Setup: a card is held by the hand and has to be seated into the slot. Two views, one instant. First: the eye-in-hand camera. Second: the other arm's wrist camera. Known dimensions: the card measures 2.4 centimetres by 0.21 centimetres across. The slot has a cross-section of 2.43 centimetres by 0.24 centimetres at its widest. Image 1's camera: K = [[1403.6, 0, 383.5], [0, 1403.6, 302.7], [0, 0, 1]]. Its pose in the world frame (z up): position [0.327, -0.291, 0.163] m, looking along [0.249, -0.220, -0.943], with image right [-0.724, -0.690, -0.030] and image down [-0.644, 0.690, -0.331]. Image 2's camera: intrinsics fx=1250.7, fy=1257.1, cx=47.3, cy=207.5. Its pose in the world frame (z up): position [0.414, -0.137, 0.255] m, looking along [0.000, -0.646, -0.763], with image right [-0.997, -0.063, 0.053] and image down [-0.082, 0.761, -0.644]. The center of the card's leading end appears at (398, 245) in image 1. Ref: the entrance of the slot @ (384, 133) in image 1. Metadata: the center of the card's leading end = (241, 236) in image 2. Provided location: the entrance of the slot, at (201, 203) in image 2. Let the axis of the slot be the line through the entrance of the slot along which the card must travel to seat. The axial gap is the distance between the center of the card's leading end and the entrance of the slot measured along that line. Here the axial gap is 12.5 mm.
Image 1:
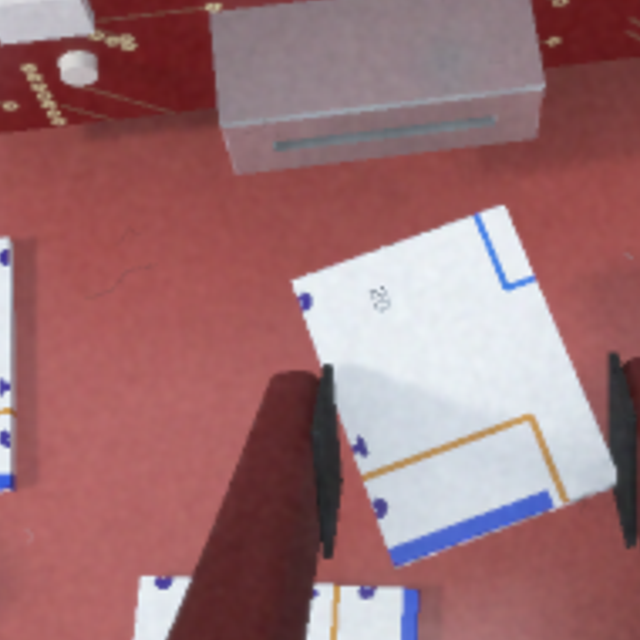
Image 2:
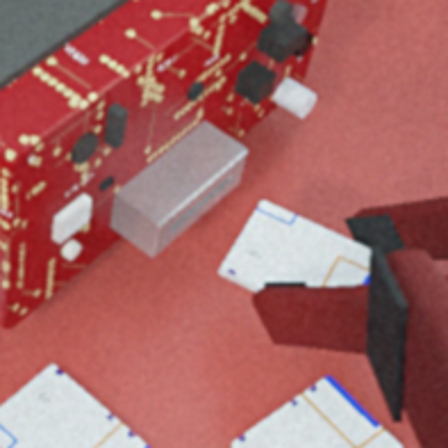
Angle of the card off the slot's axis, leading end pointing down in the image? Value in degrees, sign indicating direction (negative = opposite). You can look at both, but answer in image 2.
10
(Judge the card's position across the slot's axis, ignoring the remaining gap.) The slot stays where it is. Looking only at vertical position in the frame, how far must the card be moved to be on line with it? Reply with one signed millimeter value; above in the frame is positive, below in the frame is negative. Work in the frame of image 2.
+1 mm
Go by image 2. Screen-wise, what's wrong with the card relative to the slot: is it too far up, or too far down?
It's too far down on the screen.
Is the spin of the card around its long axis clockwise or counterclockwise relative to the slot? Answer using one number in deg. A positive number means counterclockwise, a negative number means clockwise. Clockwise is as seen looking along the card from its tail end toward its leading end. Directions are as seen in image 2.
2
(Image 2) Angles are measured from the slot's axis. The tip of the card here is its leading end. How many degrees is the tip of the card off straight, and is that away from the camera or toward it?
8°, toward the camera
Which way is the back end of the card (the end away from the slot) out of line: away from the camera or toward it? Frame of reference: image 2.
Away from the camera
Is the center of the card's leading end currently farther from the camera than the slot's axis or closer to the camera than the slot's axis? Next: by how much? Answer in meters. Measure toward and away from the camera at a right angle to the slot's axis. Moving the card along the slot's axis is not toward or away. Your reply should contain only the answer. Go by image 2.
0.001 m farther
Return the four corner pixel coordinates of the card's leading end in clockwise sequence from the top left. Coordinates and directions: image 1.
(291, 280), (503, 203), (503, 210), (293, 286)
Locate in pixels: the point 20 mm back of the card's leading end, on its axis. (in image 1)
(465, 416)
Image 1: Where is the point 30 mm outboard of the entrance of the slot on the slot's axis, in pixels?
(419, 398)
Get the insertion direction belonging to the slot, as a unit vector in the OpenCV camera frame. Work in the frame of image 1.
[-0.12, -0.94, 0.33]
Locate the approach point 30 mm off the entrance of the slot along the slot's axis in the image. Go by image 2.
(301, 274)
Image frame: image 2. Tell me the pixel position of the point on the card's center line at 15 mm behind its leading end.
(298, 263)
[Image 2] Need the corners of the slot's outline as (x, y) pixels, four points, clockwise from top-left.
(170, 227), (232, 174), (231, 180), (169, 234)
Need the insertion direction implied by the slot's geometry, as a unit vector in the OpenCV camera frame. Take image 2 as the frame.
[-0.73, -0.55, 0.41]
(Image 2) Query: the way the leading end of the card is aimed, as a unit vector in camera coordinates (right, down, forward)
[-0.86, -0.42, 0.29]
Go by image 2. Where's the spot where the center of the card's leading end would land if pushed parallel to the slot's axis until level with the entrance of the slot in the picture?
(200, 207)
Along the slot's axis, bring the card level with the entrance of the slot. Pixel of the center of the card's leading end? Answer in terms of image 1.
(384, 139)
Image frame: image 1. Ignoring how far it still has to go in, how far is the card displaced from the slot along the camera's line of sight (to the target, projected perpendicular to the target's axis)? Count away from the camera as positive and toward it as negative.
+1 mm
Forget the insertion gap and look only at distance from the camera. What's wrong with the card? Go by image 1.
Too far from the camera.
